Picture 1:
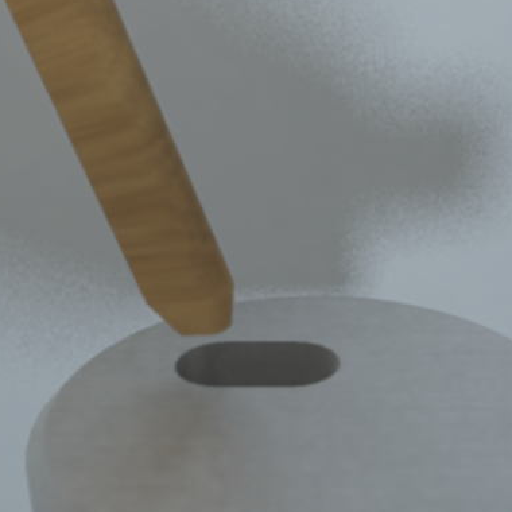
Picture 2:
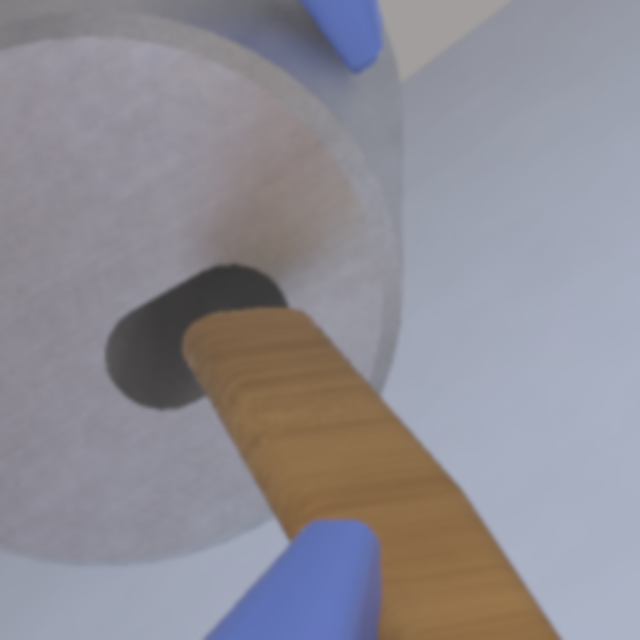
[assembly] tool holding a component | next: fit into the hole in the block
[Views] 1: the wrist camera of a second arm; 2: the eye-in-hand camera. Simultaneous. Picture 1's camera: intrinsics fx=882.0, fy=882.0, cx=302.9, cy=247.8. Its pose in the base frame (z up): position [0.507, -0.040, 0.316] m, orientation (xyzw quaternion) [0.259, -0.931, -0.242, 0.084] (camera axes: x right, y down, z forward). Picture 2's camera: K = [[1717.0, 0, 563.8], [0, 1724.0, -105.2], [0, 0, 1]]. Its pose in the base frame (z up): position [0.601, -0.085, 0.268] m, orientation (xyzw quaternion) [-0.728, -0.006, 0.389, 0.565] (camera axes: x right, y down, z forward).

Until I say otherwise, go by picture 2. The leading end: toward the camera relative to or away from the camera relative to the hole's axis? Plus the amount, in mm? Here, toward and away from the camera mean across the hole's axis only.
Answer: Toward, 3.7 mm

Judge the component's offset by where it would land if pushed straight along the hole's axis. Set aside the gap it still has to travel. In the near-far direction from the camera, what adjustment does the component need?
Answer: Move it farther from the camera.

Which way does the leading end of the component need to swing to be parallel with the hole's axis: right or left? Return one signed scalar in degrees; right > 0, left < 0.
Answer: 13

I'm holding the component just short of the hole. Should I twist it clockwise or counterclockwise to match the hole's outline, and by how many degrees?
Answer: Counterclockwise, 31 degrees.

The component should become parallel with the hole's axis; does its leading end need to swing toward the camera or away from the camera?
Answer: Toward

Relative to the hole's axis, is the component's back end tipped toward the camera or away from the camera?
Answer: Toward

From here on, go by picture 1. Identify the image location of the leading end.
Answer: (205, 328)

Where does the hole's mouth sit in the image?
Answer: (257, 362)

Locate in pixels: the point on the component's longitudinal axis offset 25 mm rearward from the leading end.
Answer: (95, 82)

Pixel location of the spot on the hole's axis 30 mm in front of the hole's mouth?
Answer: (243, 49)

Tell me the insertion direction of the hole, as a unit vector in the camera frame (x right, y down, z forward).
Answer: [0.02, 0.94, 0.34]

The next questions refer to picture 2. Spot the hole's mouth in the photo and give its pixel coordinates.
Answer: (197, 337)

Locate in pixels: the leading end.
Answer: (240, 325)

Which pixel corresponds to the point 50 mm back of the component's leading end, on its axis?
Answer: (415, 570)

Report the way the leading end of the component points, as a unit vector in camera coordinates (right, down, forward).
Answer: [-0.36, -0.03, 0.93]

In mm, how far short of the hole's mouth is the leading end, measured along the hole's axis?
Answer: 3.9 mm

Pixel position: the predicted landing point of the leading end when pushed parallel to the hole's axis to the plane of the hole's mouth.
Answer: (244, 304)

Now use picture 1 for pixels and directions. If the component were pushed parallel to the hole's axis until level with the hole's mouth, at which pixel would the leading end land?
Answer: (207, 365)

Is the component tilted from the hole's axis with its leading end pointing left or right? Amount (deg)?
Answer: Right, 19°
